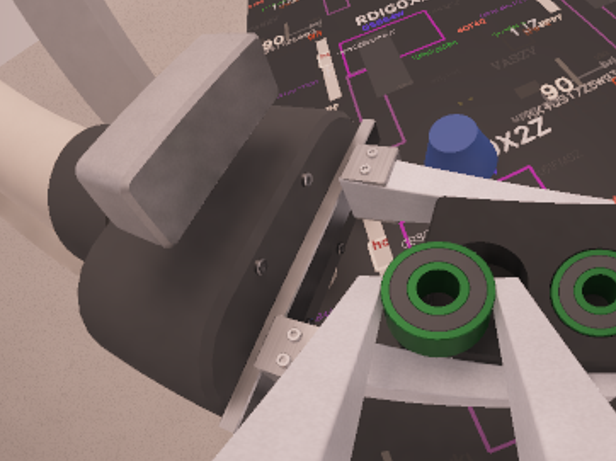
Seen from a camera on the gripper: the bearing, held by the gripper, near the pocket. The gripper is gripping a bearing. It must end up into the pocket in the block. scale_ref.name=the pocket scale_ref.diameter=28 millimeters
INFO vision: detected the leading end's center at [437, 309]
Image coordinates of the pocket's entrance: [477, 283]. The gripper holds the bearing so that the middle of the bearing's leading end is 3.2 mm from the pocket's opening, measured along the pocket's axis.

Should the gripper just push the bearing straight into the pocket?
No. Tilt the bearing's rear end 7.0° to the left, pivoting on its leading end. Move the bearing 11.5 mm to the right and 7.3 mm further from the camera. Then push it straight in.
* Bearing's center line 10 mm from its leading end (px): [438, 293]
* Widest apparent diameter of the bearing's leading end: 105 px
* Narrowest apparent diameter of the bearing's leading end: 91 px
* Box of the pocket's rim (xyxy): [426, 241, 528, 329]
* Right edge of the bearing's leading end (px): [489, 302]
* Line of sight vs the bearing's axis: 24.1°
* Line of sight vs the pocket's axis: 27.5°
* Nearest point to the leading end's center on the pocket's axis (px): [476, 278]
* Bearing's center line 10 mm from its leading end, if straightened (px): [433, 293]
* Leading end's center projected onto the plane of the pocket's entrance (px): [439, 314]
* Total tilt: 7.0°
